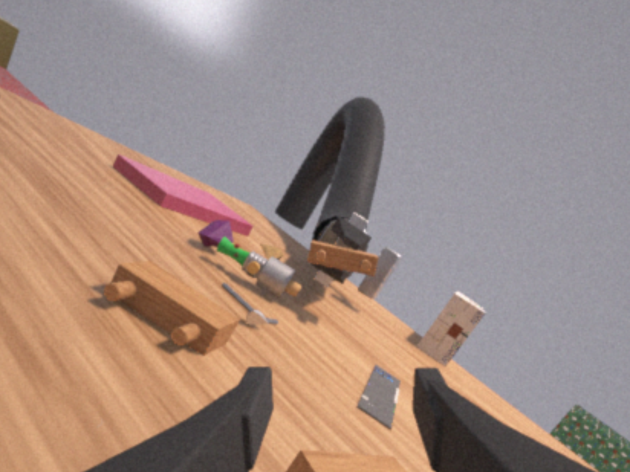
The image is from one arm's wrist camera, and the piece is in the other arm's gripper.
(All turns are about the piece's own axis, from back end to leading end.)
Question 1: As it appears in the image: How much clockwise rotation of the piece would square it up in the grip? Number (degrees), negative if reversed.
19.5
